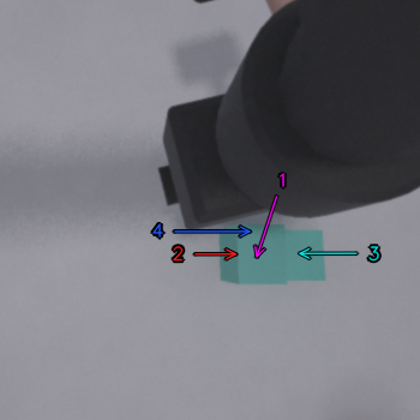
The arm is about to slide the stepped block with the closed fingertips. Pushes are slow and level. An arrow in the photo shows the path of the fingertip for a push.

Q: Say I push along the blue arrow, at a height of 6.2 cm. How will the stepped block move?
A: It slides, and turns clockwise by about 15° (seen from above).
